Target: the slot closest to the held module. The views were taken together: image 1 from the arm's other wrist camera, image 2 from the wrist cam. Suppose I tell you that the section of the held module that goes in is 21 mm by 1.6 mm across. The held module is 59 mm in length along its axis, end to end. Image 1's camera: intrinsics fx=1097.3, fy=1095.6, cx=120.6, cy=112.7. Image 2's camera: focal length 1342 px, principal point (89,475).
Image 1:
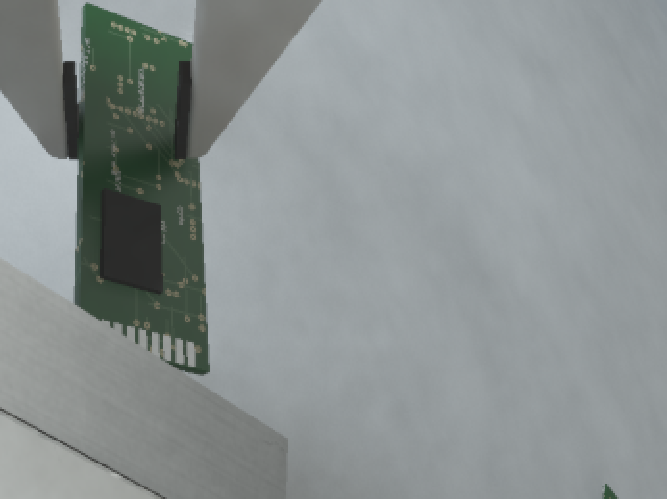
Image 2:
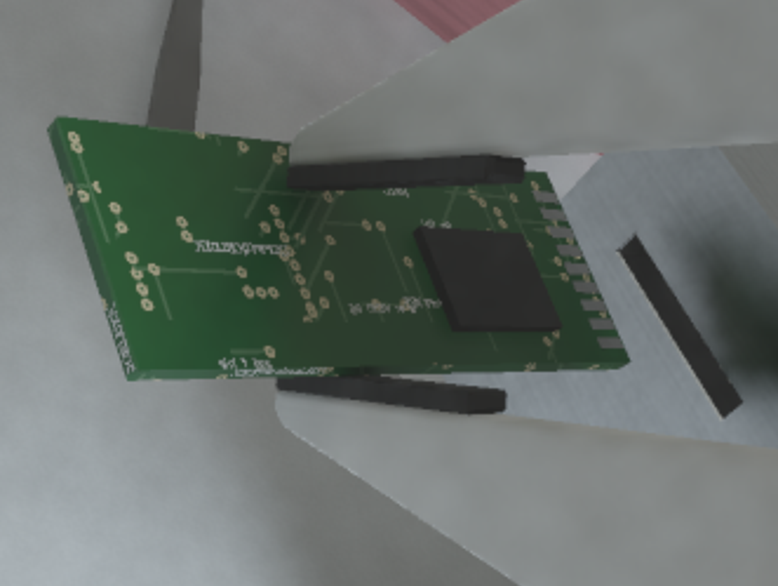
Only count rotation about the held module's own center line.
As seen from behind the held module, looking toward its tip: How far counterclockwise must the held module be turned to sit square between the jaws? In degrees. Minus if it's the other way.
-32
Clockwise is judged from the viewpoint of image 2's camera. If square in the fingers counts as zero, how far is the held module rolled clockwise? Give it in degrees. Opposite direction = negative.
-32
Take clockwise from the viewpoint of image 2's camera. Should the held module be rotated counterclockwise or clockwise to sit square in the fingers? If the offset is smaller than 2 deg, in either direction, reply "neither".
Clockwise
